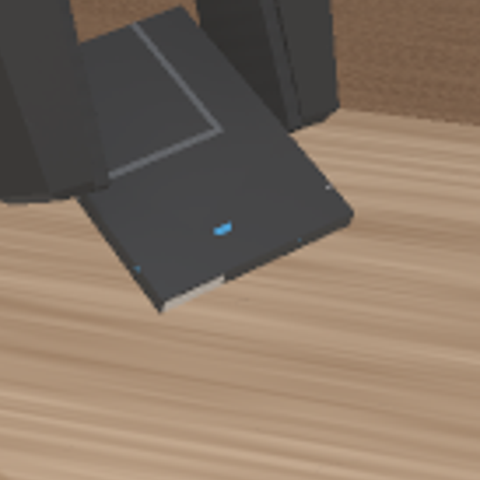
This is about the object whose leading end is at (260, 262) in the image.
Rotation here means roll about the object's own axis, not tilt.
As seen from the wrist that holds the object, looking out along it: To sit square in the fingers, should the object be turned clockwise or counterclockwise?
counterclockwise
